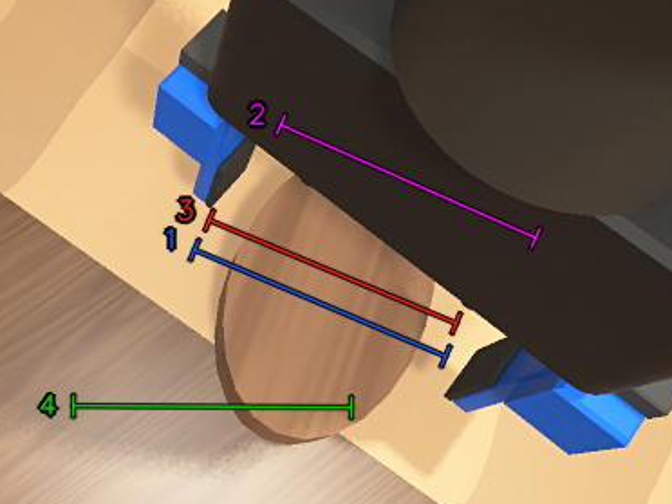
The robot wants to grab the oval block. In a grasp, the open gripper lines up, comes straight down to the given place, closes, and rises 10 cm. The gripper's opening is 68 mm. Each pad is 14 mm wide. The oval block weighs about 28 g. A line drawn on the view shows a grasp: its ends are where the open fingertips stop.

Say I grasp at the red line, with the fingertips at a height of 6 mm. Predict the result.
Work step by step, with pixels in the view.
Open fingertips: (209, 220) and (456, 323)
Way in: clear.
The fingers overlap it by 10 mm from their tips.
Width at the pads: 47 mm
Once gripped, the pads press on it about 5° from head-on.
Weight: about 28 g
Center of mass: (322, 294), 8 mm horizontally from the middle of where it's gripped
The pads can hold that.
Answer: It's held firmly, and lifts cleanly.
